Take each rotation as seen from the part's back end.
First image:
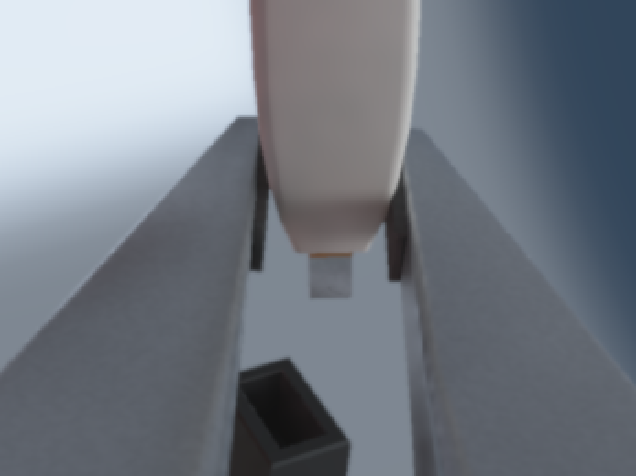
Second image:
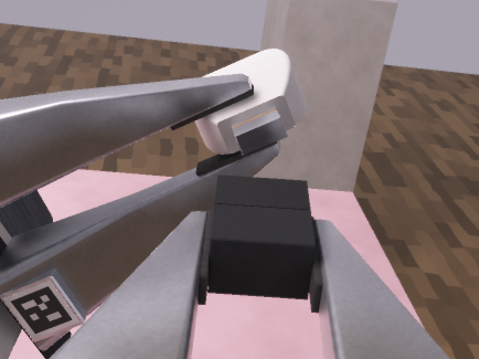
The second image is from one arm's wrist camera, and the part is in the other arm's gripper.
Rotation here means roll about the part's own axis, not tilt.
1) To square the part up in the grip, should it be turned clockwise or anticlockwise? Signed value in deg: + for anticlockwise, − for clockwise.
-3
